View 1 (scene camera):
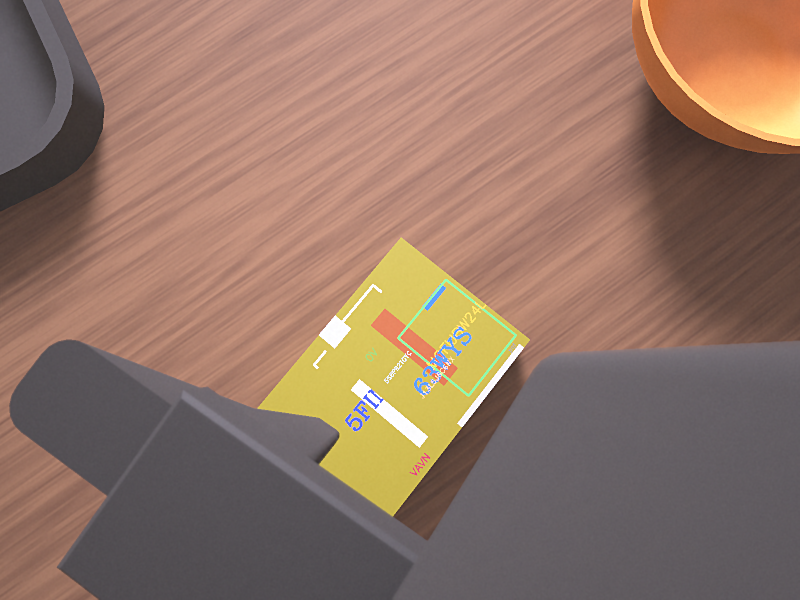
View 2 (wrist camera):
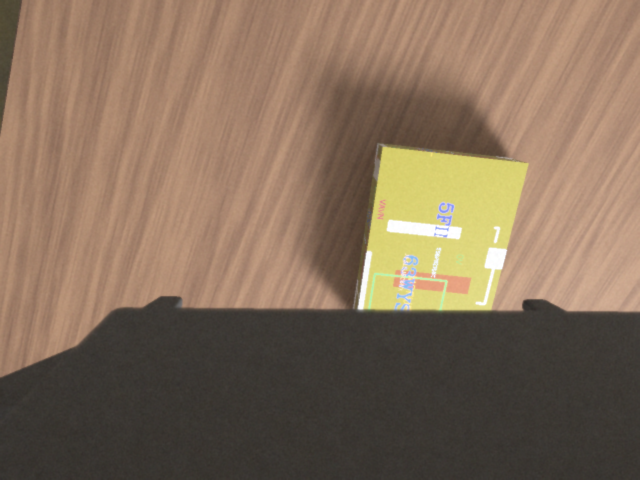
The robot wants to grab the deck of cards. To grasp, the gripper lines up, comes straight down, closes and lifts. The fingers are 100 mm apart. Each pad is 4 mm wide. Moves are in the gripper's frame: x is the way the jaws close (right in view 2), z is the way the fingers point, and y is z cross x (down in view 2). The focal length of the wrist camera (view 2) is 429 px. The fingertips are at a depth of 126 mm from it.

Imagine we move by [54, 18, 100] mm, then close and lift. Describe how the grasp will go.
It's held firmly, and lifts cleanly.
